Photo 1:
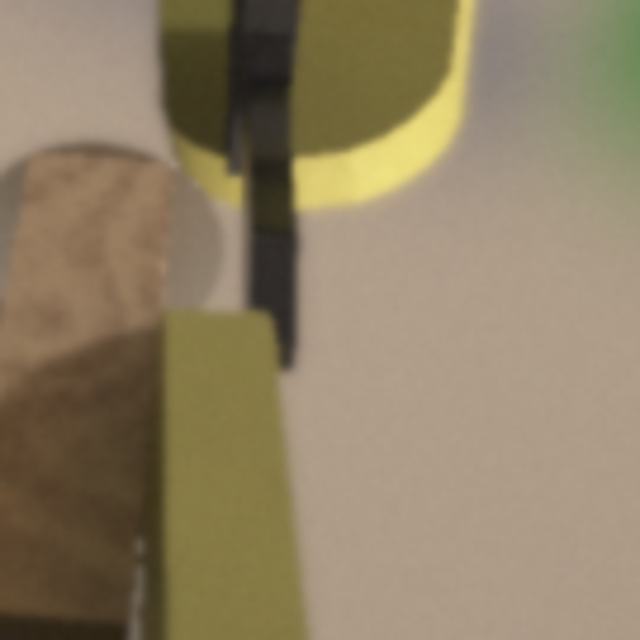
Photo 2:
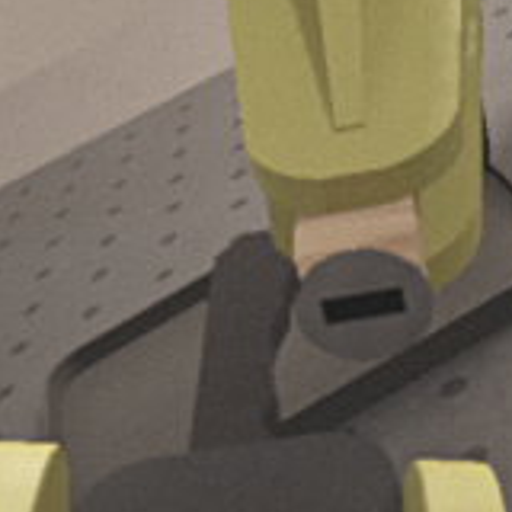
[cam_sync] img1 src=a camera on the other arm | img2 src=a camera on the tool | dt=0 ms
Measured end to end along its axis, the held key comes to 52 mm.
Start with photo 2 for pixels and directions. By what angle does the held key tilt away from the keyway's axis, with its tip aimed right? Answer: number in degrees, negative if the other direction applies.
1
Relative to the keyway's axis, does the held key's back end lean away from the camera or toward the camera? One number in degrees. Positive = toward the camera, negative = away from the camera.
-2
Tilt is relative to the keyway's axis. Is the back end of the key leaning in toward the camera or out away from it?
away
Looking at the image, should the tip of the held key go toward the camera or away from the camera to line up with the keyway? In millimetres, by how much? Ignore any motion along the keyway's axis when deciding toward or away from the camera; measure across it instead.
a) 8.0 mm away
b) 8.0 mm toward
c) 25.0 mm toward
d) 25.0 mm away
a
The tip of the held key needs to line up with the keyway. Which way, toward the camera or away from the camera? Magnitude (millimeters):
away, 8.0 mm
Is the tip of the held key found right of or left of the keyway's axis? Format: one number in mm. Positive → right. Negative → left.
-9.7
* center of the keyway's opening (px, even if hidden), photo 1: (97, 245)
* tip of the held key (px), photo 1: (271, 356)
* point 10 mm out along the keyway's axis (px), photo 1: (113, 130)
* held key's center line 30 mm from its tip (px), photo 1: (266, 51)
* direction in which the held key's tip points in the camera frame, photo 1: [-0.03, 0.47, -0.88]
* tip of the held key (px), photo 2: (261, 242)
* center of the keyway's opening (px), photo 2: (363, 305)
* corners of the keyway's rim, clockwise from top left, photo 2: (319, 299), (402, 285), (407, 311), (325, 325)
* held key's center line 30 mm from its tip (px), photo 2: (239, 484)
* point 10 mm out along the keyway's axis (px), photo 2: (366, 373)
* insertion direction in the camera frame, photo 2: [-0.02, -0.54, 0.84]
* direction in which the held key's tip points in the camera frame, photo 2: [0.00, -0.56, 0.83]
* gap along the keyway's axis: 1.2 mm
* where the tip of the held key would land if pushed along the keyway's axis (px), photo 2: (261, 235)
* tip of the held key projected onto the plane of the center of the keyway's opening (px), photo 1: (271, 371)
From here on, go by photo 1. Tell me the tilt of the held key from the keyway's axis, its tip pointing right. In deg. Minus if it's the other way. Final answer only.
1
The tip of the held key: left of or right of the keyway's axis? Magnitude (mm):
right, 9.9 mm
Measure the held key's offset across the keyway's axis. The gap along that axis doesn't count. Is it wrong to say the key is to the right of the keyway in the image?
No
